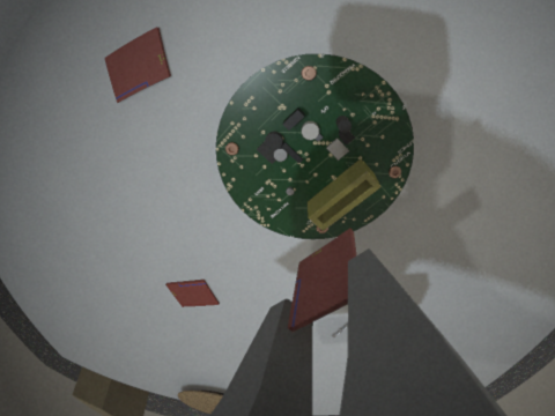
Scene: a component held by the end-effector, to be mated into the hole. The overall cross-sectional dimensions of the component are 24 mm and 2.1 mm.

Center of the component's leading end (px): [325, 247]
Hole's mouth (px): [344, 203]
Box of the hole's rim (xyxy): [316, 180, 372, 224]
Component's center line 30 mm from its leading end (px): [322, 309]
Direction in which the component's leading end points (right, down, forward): [0.01, -0.47, 0.88]
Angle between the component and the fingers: 0 degrees
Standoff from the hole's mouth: 17.9 mm
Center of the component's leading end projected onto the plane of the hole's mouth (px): [322, 219]

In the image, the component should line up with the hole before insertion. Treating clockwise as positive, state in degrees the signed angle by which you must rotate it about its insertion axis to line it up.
-3°

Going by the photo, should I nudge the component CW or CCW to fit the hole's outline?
Nudge it 3° CCW.

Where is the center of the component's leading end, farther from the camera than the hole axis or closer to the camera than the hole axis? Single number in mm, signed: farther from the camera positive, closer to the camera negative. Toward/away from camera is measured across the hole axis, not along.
6.3

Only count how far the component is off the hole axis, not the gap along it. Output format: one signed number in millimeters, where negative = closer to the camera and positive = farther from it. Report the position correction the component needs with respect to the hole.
-6.3

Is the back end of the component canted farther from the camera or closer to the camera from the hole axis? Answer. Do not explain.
Closer
